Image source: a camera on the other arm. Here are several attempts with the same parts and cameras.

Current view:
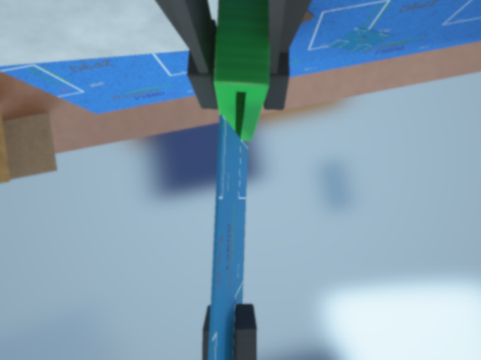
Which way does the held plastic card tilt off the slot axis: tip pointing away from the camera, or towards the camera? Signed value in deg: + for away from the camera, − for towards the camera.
0
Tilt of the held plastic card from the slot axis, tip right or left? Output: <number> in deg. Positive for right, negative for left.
0
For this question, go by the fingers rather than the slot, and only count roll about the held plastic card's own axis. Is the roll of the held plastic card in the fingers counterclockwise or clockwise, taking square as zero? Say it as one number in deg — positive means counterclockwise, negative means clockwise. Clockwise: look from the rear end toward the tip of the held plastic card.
+10
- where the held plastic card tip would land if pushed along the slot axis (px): x=237, y=130
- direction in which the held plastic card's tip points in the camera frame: [0.03, -0.99, 0.13]
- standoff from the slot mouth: 1.9 mm

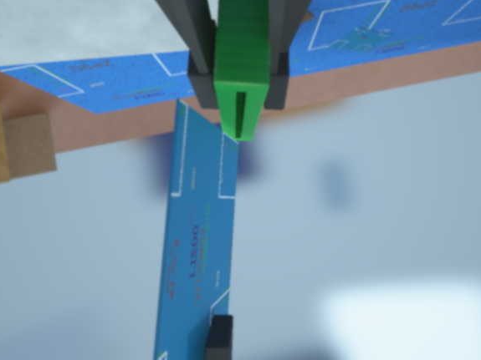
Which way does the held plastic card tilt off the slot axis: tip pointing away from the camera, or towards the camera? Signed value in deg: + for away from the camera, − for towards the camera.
0
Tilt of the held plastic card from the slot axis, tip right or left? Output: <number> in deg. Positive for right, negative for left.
+1
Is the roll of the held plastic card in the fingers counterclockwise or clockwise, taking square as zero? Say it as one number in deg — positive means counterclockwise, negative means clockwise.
+12
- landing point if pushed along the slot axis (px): x=216, y=121
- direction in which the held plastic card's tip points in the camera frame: [0.05, -0.99, 0.13]
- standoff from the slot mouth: 1.6 mm

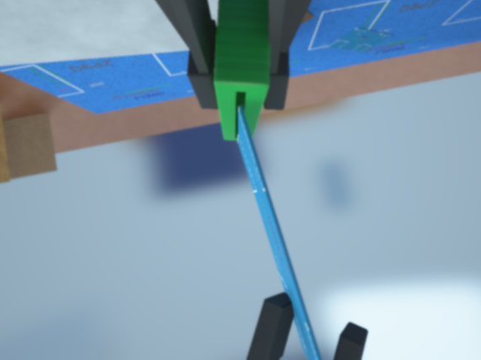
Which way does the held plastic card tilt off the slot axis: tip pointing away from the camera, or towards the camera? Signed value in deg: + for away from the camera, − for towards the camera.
0
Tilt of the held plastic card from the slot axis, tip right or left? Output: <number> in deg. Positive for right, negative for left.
-19
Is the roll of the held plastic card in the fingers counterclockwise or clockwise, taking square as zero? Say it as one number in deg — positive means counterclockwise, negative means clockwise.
-34
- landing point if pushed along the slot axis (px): x=239, y=126
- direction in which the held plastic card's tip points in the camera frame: [-0.30, -0.95, 0.08]
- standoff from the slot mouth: 0.5 mm

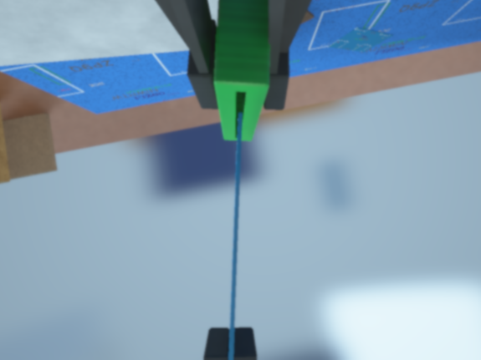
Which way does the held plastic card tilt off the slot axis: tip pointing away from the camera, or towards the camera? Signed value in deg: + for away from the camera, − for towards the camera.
0
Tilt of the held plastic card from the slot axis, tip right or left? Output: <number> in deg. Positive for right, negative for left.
0
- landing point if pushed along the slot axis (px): x=239, y=121
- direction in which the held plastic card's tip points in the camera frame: [0.03, -0.99, 0.13]
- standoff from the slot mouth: 4.5 mm

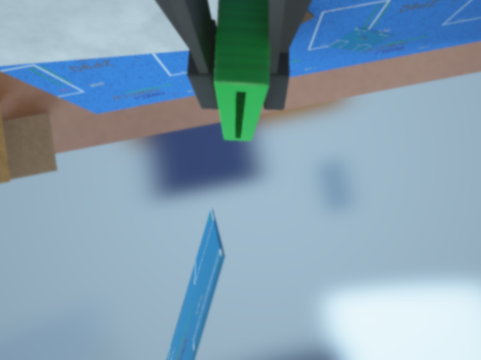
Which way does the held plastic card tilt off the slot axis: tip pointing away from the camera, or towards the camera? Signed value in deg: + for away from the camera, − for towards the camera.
-8
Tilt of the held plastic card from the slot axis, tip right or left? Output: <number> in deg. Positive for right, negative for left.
+14
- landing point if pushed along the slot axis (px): x=220, y=123
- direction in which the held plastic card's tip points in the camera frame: [0.28, -0.96, 0.02]
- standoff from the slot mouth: 32.3 mm

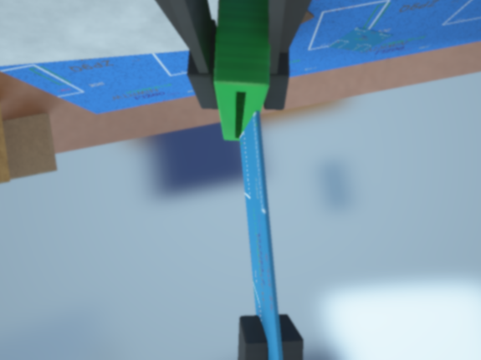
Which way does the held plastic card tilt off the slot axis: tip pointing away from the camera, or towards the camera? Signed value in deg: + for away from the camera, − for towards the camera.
-6
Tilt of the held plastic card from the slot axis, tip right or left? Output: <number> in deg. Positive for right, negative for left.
-7
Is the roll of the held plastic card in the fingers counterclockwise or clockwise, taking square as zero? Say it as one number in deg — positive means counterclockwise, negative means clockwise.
+2
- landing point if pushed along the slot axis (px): x=247, y=119
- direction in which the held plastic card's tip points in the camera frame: [-0.09, -1.00, 0.02]
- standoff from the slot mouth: 2.5 mm

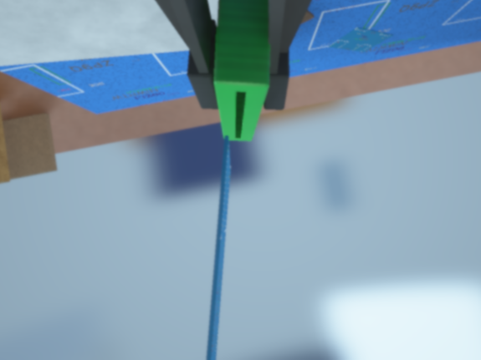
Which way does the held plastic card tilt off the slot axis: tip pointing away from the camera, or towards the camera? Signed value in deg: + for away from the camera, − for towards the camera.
+4
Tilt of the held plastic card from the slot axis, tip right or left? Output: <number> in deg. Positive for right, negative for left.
+2
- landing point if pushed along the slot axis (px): x=230, y=120
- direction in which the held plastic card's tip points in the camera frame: [0.06, -0.98, 0.19]
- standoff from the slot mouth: 12.0 mm

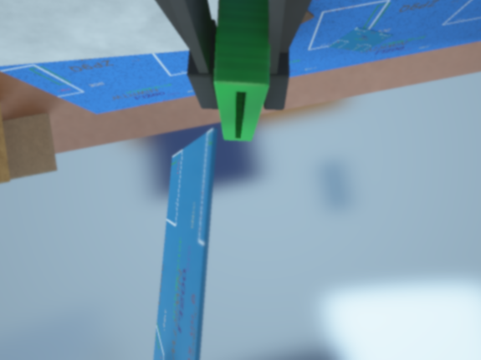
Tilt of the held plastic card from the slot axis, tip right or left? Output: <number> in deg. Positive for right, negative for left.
+2
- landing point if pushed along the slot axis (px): x=190, y=110
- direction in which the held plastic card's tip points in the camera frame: [0.05, -0.99, 0.13]
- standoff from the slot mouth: 10.1 mm
